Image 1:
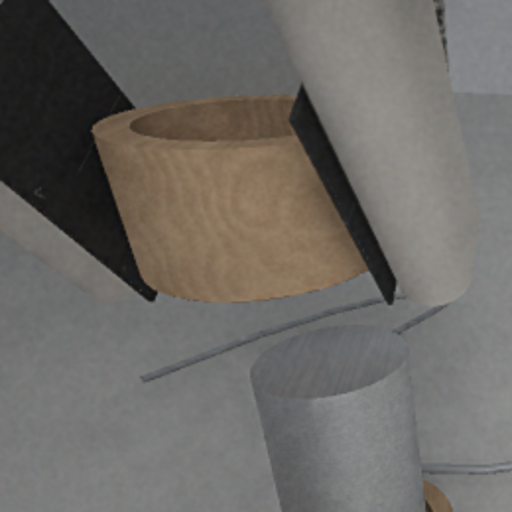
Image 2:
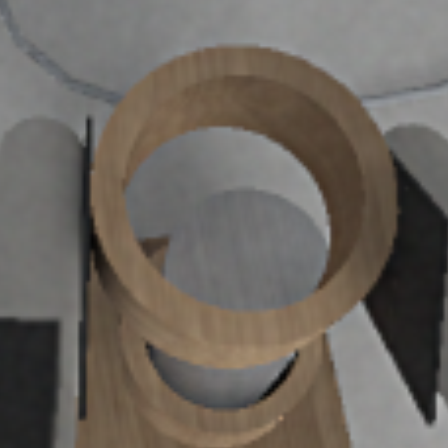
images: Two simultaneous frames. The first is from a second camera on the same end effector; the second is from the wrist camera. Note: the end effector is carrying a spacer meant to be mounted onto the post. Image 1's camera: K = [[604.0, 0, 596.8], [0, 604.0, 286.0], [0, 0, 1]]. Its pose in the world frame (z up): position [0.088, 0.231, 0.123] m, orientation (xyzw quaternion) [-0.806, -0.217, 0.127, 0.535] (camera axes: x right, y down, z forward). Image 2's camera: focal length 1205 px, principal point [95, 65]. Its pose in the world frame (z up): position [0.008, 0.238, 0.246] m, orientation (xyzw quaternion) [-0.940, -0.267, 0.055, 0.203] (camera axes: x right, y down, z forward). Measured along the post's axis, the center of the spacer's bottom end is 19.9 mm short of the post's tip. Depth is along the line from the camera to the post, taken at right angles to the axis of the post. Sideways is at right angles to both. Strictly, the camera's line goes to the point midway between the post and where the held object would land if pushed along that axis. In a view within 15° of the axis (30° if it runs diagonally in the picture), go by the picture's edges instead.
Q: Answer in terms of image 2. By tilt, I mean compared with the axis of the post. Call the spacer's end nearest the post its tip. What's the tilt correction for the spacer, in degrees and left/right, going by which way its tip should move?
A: 2.1° right
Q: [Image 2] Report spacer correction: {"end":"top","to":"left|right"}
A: {"end":"top","to":"left"}
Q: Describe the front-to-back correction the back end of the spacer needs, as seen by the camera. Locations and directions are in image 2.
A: Leaning away from the camera
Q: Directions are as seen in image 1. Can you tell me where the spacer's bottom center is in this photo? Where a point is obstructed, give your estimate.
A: [278, 249]
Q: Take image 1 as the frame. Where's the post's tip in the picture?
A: [332, 357]
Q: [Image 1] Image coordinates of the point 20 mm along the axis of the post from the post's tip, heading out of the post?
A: [314, 249]
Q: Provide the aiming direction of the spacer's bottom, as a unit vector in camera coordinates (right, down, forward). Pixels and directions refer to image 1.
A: [-0.04, 0.89, 0.46]
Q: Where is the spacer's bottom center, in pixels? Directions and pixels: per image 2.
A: [224, 229]
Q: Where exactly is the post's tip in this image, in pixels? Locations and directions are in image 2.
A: [249, 269]
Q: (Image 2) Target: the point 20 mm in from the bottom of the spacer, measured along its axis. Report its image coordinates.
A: [243, 191]
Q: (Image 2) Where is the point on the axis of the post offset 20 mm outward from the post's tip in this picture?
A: [267, 231]
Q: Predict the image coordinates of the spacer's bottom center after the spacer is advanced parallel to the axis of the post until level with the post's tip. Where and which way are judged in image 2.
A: [210, 267]
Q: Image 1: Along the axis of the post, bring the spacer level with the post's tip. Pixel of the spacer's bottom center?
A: [298, 356]
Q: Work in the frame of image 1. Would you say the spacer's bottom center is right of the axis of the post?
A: No
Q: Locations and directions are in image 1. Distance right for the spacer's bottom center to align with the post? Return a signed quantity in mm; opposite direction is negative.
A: 5.2
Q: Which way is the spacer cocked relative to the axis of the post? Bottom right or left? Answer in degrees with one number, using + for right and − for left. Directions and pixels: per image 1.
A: 1.2
